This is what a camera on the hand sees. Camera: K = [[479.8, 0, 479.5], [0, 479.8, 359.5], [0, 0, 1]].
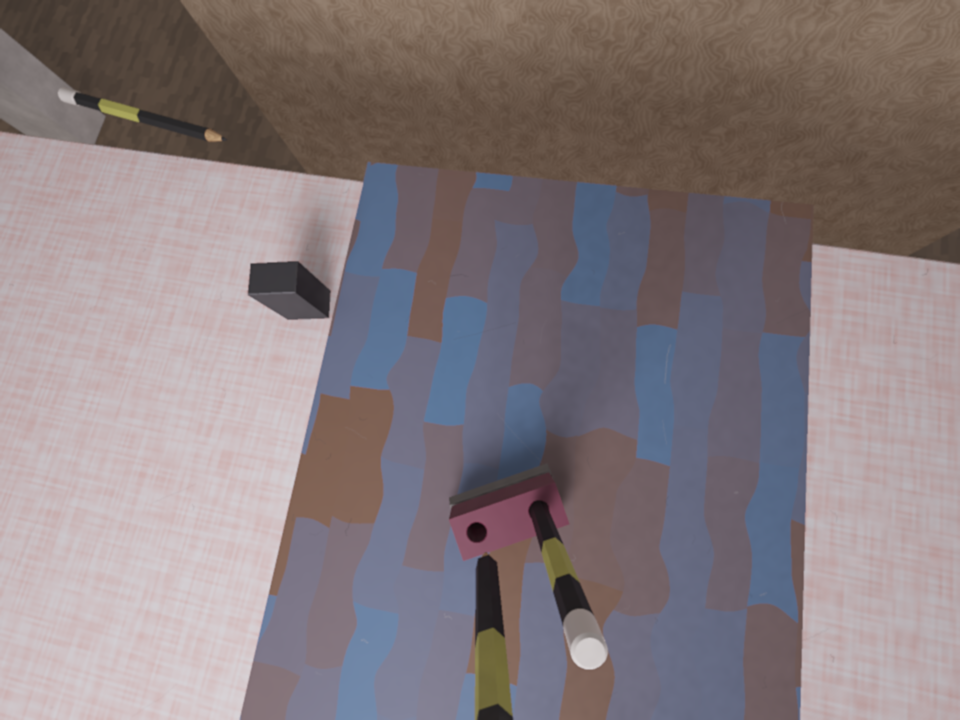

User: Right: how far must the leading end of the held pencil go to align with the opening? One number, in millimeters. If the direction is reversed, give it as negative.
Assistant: -4.7
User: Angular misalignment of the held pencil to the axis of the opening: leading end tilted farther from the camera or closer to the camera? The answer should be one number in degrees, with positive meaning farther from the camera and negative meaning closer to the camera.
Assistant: 0
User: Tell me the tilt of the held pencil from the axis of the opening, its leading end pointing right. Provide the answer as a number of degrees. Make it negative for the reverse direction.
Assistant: -1
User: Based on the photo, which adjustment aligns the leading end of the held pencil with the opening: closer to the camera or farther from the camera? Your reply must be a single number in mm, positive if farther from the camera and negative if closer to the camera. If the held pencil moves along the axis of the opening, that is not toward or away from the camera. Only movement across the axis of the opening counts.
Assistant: 0.8
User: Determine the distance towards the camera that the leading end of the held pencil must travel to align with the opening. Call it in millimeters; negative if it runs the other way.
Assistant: -0.8
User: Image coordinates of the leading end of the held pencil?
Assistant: x=485, y=552
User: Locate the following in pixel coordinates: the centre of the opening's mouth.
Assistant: x=476, y=532
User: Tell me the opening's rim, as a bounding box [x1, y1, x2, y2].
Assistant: [466, 522, 486, 542]
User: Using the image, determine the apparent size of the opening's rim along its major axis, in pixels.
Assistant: 20 px
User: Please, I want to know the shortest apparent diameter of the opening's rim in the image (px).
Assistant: 20 px
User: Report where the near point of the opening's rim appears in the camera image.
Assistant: x=477, y=522
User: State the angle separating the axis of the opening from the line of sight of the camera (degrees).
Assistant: 20°
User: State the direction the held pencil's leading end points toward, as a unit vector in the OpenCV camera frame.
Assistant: [-0.01, 0.00, 1.00]
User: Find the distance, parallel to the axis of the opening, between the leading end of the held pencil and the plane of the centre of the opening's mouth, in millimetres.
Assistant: 28.6 mm
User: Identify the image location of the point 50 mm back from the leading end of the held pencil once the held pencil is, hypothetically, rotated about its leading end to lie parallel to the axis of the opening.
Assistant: x=486, y=608
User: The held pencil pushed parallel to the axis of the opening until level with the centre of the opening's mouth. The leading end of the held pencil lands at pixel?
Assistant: x=485, y=531
